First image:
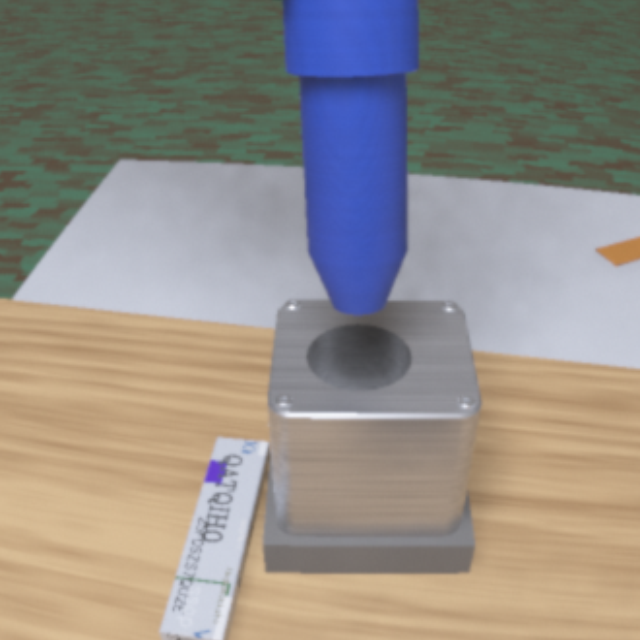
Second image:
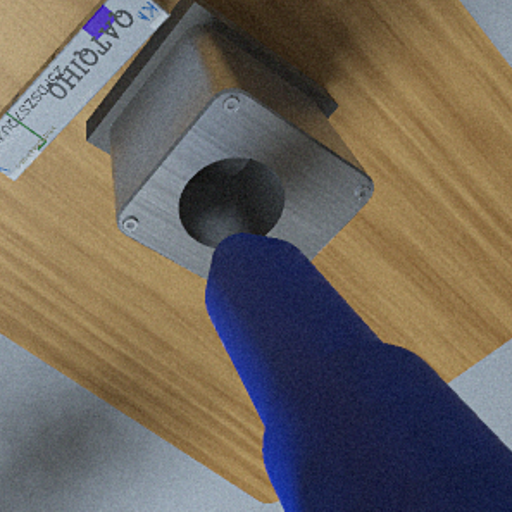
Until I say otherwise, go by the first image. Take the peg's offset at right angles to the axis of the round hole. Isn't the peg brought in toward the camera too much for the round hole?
Yes
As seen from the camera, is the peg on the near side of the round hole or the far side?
near
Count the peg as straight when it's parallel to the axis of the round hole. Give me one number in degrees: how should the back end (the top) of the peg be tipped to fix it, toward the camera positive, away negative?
+12°
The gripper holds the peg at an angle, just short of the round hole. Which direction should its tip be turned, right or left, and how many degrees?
Left, 3 degrees
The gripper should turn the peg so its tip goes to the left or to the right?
So the tip goes to the left.
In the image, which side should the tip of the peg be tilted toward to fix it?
Left
